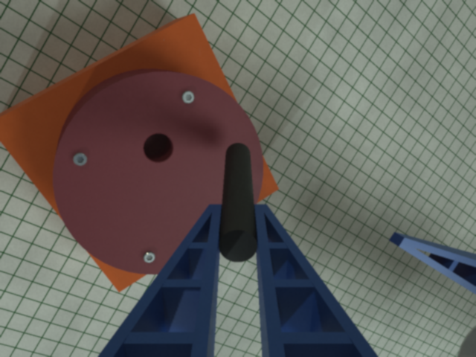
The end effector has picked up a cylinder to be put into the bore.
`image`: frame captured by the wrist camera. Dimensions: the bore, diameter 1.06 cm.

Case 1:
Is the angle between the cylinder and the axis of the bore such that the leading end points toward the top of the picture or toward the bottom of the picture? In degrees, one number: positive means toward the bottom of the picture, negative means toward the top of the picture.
-7
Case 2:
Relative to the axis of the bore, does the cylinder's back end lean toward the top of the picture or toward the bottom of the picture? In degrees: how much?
Down, 7°
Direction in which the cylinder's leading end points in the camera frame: [0.00, -0.42, 0.91]
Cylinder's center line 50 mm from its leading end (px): [238, 226]
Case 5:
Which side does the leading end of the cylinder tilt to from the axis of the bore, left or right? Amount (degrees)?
Right, 21°
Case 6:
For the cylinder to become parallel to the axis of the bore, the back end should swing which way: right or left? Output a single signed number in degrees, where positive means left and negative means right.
-21
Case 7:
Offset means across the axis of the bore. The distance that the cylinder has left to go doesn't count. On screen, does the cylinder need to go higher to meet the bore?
Yes
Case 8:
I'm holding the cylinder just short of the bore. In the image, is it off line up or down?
down
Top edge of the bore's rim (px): [157, 133]
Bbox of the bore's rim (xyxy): [143, 133, 172, 162]
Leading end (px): [238, 154]
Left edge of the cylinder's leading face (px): [225, 153]
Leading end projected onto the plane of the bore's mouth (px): [228, 148]
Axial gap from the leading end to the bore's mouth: 11 mm
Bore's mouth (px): [158, 147]
